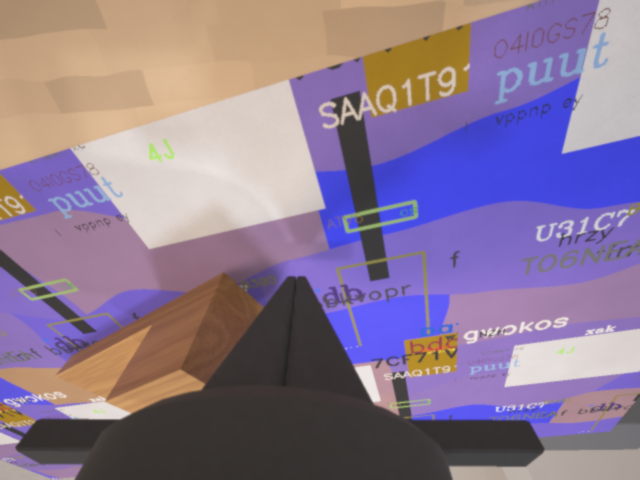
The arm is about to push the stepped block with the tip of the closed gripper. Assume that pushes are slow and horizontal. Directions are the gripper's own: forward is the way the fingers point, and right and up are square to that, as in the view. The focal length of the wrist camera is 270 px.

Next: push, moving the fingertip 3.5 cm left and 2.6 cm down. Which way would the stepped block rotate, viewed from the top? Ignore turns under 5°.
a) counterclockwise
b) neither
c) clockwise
b

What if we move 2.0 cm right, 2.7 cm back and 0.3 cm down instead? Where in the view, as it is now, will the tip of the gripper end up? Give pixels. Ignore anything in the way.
(358, 356)
